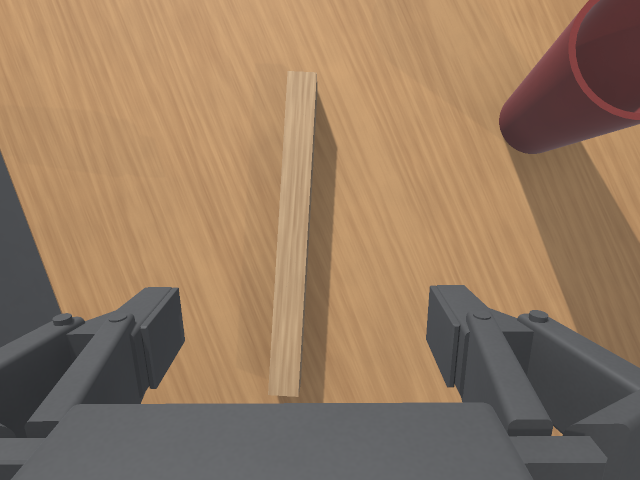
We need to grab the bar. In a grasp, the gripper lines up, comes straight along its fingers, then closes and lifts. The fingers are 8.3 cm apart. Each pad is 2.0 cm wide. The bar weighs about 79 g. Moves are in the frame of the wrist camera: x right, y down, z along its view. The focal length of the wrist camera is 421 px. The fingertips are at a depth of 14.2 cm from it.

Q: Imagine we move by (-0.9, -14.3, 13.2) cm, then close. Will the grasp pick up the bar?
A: No.
